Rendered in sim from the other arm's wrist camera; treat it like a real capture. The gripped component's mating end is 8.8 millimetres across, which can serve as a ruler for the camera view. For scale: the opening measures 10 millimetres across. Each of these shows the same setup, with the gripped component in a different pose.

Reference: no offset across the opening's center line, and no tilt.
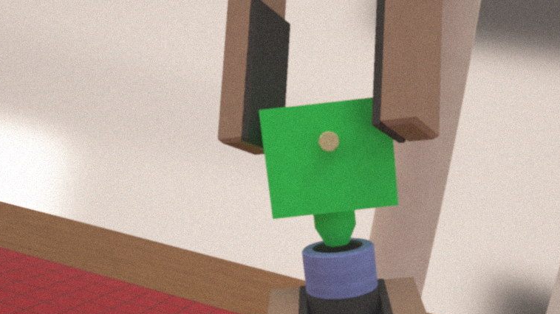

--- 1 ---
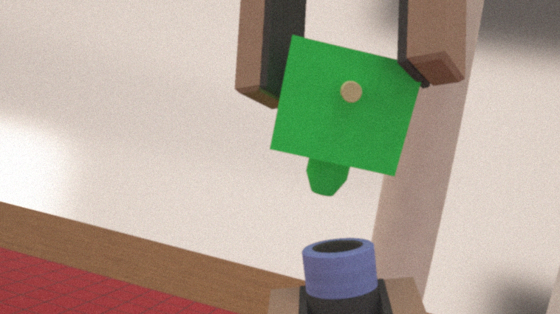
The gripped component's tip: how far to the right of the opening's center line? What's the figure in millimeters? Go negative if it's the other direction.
-2.0
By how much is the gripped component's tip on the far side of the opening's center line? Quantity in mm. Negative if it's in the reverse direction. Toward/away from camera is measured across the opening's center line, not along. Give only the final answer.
1.1
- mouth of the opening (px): [337, 246]
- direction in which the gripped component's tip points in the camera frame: [-0.22, 0.93, 0.29]

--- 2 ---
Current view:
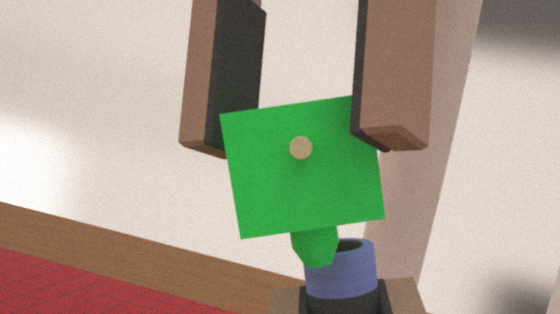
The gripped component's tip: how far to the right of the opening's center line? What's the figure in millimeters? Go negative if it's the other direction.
-4.1
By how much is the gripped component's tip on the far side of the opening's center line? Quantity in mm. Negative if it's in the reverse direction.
-13.4
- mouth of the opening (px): [337, 246]
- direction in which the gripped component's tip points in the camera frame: [0.14, 0.98, 0.15]

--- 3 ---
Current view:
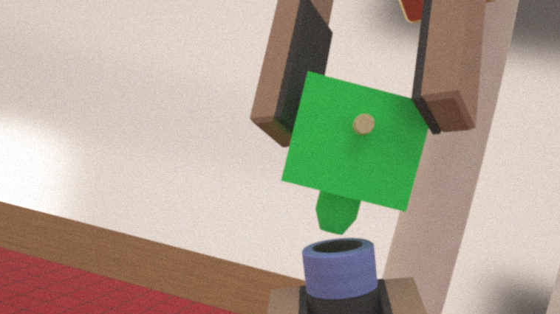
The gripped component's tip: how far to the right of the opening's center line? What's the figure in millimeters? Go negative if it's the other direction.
-1.0
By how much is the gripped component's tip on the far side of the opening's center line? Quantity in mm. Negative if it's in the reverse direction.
-2.2
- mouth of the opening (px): [337, 246]
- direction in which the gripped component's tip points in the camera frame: [-0.24, 0.97, 0.08]

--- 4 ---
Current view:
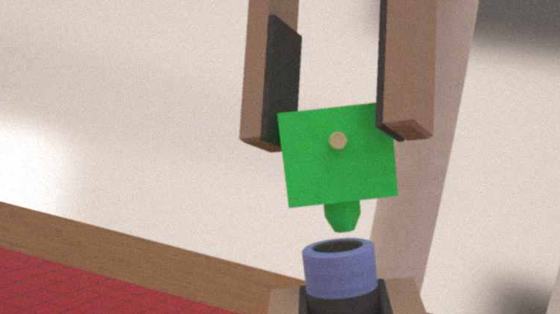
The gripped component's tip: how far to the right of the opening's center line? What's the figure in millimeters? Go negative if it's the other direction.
1.9
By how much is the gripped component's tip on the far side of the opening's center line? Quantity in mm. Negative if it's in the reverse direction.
14.5
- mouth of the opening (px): [337, 246]
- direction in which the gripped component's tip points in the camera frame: [0.11, 0.98, 0.17]

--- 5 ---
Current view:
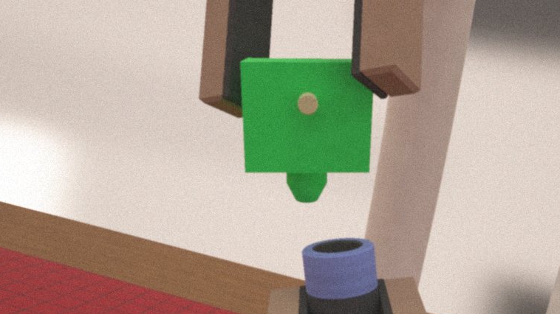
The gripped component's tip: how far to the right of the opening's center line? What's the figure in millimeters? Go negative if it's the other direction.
-5.5
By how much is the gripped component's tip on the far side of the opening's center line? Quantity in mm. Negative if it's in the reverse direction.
4.3
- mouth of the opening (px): [337, 246]
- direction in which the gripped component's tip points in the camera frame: [-0.01, 0.94, 0.35]

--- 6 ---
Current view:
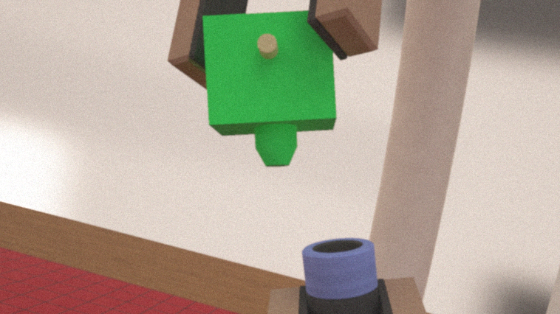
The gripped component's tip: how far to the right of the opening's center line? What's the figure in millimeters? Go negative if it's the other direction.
-10.6
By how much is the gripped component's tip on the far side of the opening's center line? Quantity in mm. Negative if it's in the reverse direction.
0.7
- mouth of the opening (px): [337, 246]
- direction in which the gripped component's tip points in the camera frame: [0.05, 1.00, 0.00]
